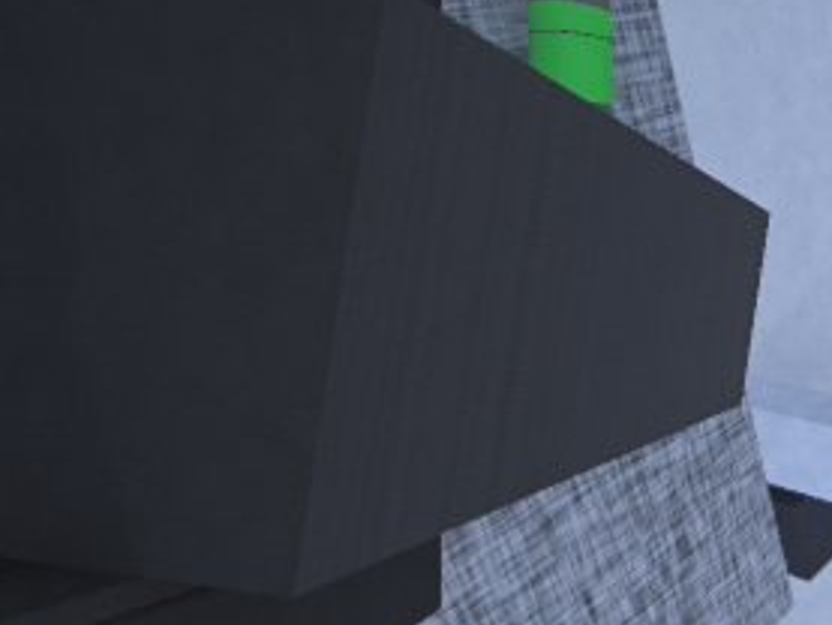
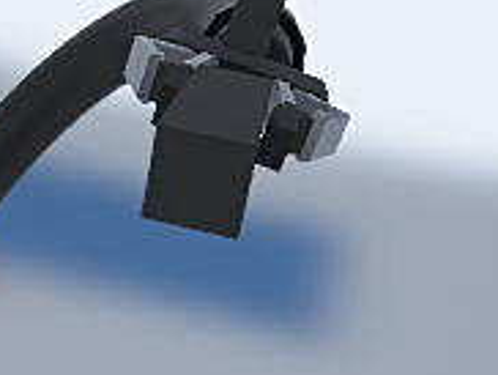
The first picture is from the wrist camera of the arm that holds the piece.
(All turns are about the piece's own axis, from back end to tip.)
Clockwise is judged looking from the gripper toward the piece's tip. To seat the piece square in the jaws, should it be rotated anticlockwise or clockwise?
Anticlockwise
